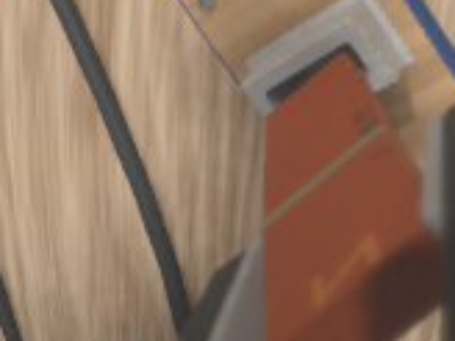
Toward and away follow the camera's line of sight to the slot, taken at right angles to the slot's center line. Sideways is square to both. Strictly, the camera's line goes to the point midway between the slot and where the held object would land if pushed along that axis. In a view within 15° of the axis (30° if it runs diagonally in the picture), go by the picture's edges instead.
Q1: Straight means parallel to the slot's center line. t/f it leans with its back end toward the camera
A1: true
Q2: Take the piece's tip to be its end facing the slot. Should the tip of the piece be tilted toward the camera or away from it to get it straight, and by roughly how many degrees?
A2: Toward the camera, 14°
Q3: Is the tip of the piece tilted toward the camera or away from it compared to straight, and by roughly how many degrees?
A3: Away from the camera, 14°
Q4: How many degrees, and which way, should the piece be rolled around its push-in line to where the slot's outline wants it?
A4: 5° clockwise.
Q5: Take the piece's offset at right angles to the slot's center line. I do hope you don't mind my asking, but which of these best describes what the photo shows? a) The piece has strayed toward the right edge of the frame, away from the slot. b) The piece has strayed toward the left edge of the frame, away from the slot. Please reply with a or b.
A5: a
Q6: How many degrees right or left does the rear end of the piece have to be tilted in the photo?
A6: 9° left.
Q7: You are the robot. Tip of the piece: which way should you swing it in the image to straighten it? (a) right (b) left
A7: a
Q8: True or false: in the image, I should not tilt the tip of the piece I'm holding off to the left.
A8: True
